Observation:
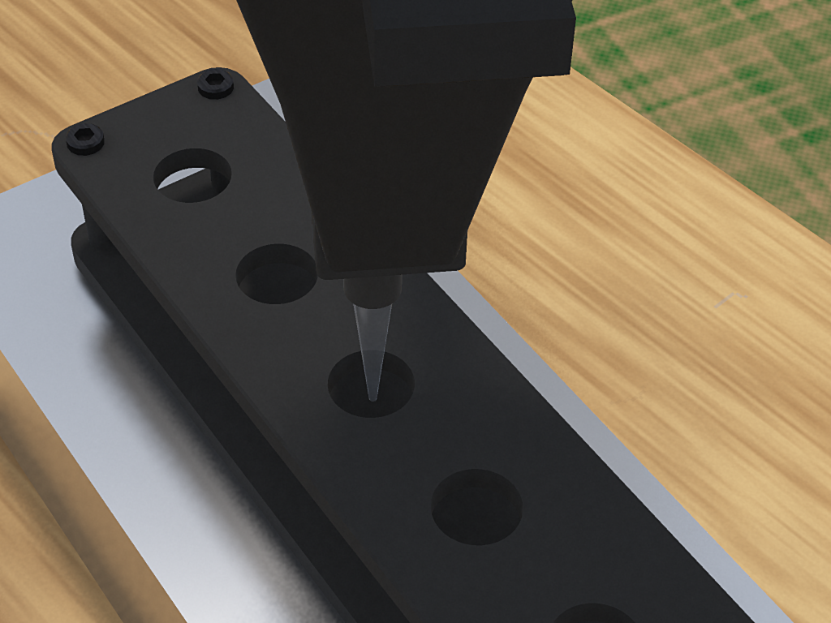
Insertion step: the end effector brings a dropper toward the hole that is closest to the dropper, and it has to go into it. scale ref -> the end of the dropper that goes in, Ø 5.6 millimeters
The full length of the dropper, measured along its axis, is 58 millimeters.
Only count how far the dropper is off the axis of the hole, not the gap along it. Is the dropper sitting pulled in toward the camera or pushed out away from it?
Pulled in toward the camera, 3 mm.
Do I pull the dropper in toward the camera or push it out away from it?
Push it out away from the camera, 3 mm.
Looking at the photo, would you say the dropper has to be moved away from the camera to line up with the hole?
Yes
